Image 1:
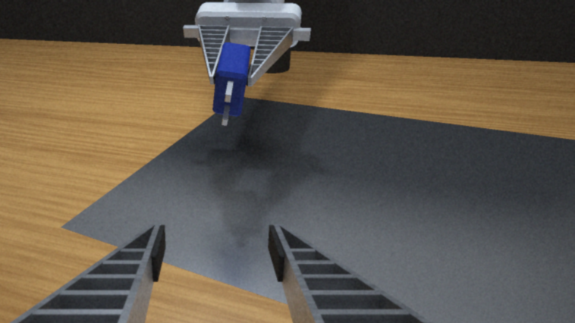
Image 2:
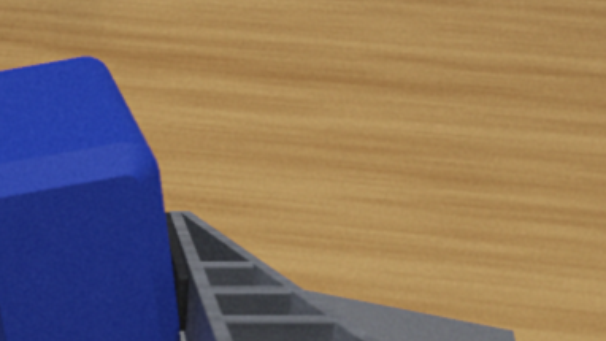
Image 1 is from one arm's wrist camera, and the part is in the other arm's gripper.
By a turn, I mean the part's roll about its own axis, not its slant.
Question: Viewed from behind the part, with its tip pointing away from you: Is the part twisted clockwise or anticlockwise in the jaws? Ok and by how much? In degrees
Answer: anticlockwise, 9.1°

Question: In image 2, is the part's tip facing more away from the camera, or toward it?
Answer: away

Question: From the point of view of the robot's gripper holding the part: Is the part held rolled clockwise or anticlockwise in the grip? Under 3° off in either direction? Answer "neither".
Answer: anticlockwise
